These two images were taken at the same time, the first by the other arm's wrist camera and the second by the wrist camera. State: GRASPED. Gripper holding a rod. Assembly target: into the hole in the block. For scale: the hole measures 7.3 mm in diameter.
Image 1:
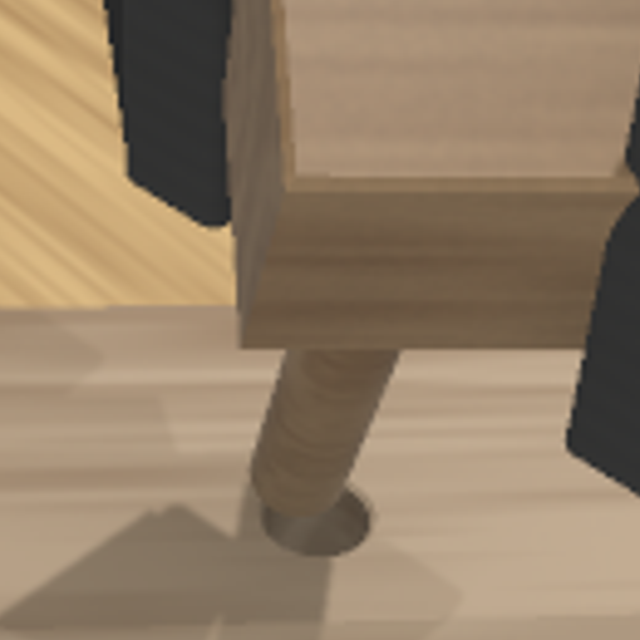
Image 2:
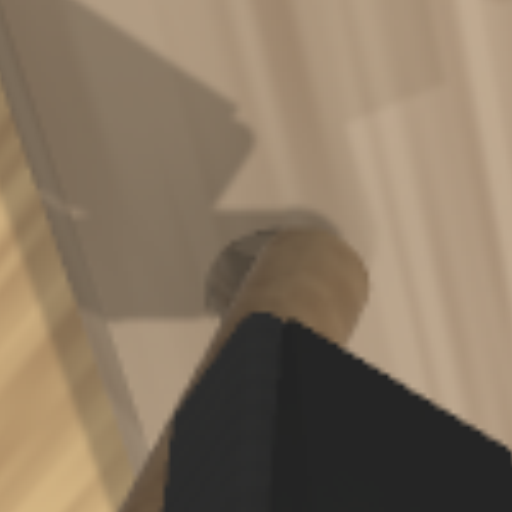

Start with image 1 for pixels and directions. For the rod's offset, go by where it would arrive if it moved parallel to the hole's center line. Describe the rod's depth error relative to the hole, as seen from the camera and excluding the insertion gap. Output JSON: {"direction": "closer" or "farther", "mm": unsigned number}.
{"direction": "farther", "mm": 2}

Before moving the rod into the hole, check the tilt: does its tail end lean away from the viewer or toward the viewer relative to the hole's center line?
Toward

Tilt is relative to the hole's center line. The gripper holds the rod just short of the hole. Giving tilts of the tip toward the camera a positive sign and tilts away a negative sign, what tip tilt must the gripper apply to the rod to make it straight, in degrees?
+20°

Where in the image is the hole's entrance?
(317, 514)

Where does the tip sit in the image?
(296, 475)

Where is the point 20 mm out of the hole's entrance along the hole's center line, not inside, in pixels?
(351, 283)

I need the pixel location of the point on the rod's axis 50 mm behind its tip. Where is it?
(459, 35)

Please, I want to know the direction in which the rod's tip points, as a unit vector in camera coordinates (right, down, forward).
[-0.08, 0.27, 0.96]

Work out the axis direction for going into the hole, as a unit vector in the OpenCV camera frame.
[-0.03, 0.59, 0.80]

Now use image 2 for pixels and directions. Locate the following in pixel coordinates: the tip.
(315, 274)

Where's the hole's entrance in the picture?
(274, 293)

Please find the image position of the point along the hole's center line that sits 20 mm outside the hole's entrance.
(293, 486)

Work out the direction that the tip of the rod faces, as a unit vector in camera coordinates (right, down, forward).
[0.27, -0.70, 0.66]

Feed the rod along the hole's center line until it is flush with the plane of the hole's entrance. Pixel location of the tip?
(314, 264)

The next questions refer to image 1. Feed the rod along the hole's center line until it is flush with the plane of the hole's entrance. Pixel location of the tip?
(295, 487)

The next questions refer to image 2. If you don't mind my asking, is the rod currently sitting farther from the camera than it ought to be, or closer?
closer

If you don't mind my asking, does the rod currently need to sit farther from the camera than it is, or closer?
farther
